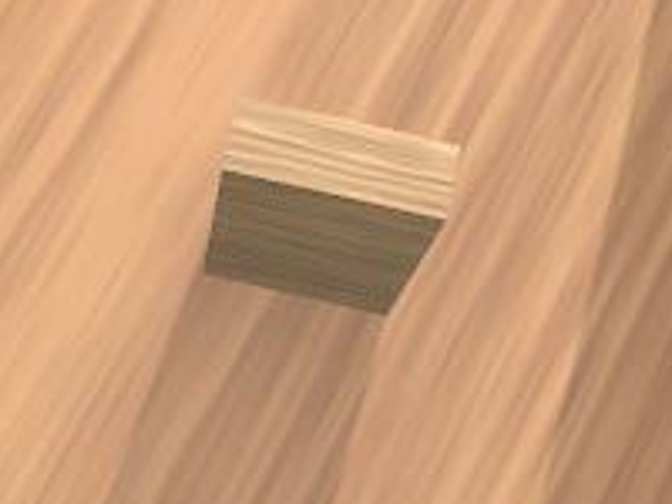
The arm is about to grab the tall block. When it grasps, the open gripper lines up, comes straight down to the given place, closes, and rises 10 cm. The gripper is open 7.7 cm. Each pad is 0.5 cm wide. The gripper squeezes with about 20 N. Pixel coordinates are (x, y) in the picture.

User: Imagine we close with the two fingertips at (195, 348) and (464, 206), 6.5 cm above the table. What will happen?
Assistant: It slips out as the fingers close.
